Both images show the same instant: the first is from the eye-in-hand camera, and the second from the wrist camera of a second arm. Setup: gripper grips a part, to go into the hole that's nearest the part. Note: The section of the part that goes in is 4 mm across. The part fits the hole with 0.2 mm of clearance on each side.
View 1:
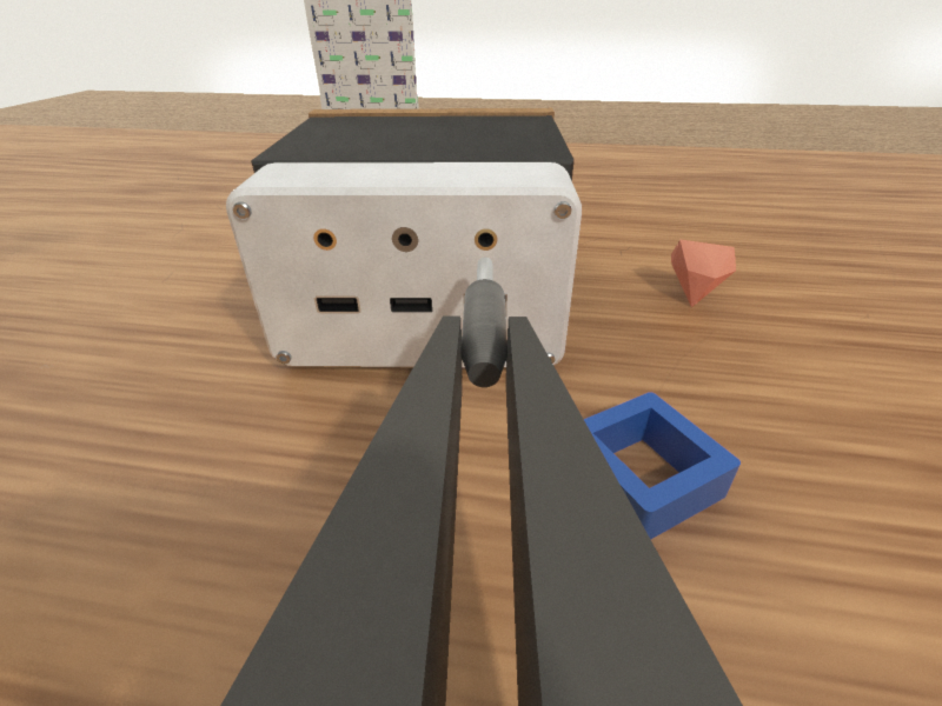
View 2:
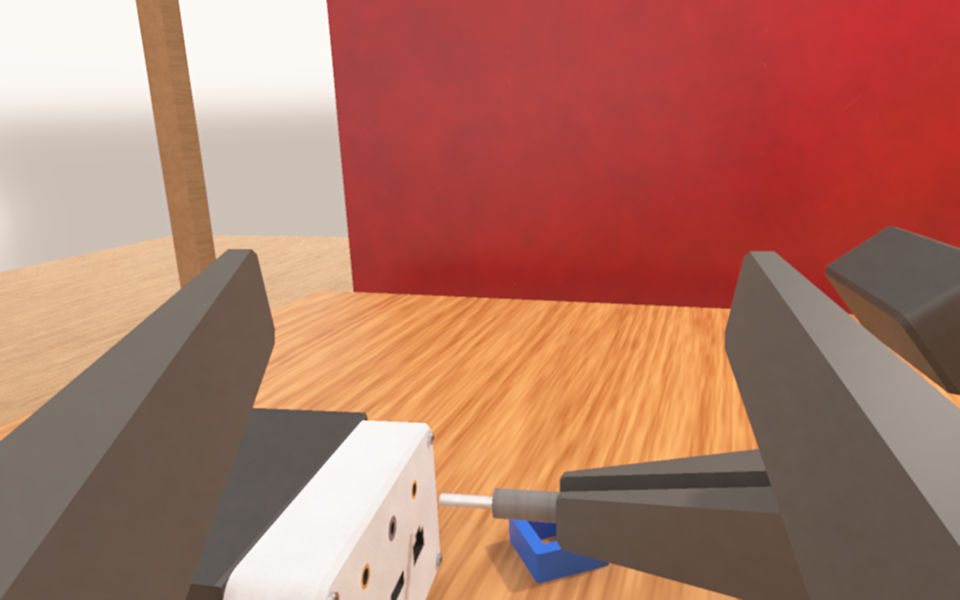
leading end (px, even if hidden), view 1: (484, 263)
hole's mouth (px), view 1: (485, 239)
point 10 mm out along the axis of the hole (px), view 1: (485, 255)
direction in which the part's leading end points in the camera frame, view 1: [0.03, -0.59, 0.81]
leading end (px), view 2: (440, 499)
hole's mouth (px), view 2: (414, 489)
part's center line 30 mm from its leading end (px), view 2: (532, 505)
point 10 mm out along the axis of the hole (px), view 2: (443, 491)
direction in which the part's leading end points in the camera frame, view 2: [-0.98, -0.01, 0.20]
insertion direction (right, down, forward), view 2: [-0.98, -0.01, 0.20]
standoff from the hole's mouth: 8.6 mm
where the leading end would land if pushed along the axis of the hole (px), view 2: (414, 497)
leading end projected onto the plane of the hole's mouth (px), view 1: (485, 249)
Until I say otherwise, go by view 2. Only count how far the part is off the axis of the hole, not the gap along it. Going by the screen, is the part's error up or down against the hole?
The error is down on the screen.
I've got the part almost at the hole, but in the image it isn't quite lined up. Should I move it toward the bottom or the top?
top
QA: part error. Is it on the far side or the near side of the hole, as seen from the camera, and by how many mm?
Far side, 1.3 mm
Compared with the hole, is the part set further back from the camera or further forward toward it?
Further back
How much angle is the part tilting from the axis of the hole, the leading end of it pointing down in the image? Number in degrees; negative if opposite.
0
